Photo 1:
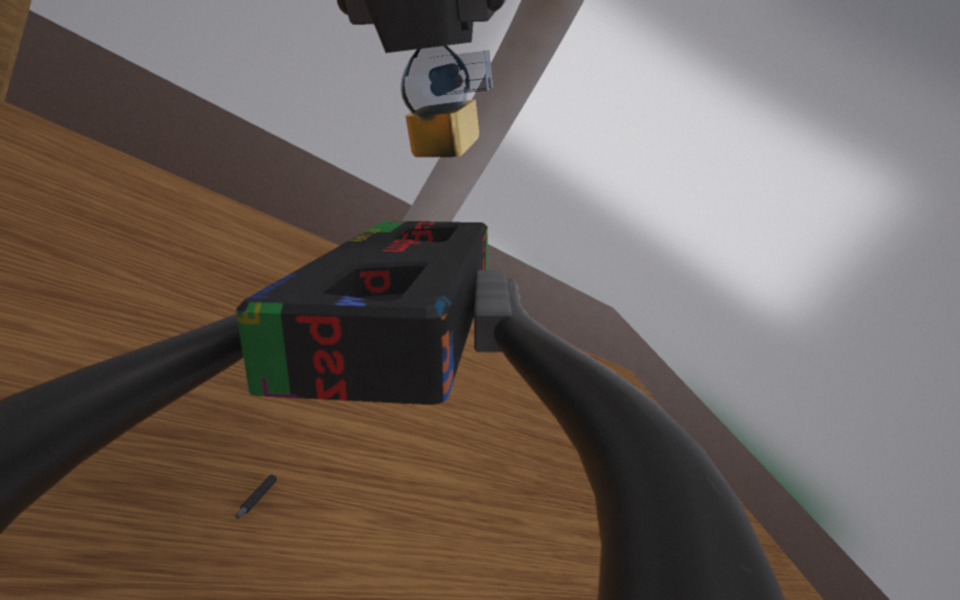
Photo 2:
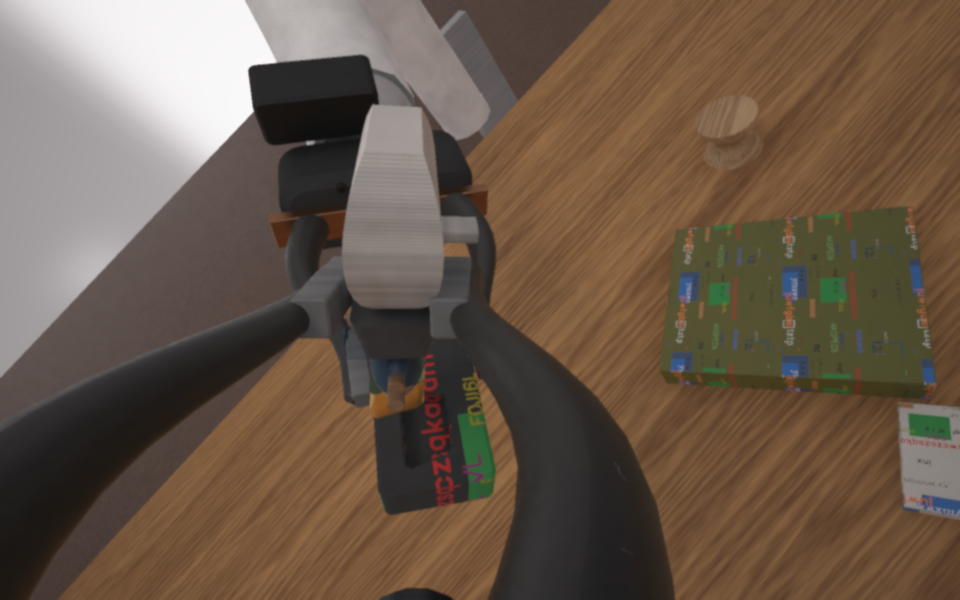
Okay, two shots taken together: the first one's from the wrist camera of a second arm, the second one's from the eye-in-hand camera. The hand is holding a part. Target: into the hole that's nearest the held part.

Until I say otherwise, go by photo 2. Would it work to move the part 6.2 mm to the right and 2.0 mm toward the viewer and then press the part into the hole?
No. Swing the part's rear end 6° to the left and 10° toward the viewer, pivoting on its leading end. Twist it 5° anticlockwise, as seen from its rear end. Then make that move, and push it straight in.
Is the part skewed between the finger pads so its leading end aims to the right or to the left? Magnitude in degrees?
Left, 5°
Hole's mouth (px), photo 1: [426, 232]
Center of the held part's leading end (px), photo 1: [445, 148]
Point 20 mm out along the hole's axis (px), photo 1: [423, 157]
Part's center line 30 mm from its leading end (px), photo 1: [427, 16]
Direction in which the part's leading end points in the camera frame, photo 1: [0.11, 0.89, 0.45]
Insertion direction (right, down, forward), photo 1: [0.00, 0.95, 0.30]
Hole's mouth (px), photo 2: [425, 423]
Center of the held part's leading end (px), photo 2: [398, 382]
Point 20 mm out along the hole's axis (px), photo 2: [422, 389]
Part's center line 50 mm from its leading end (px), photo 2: [396, 223]
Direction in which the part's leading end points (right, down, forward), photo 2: [-0.09, 0.79, 0.61]
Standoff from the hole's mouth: 22.3 mm
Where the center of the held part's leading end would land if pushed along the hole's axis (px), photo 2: [404, 420]
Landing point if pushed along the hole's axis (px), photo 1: [447, 233]
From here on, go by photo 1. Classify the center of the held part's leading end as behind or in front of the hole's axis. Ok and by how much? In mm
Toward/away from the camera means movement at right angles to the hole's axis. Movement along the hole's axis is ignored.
In front, 3.0 mm
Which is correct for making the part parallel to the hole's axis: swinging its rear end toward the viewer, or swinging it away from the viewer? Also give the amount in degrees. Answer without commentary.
Away, 9°
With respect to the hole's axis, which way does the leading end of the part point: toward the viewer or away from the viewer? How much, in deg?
Away, 9°
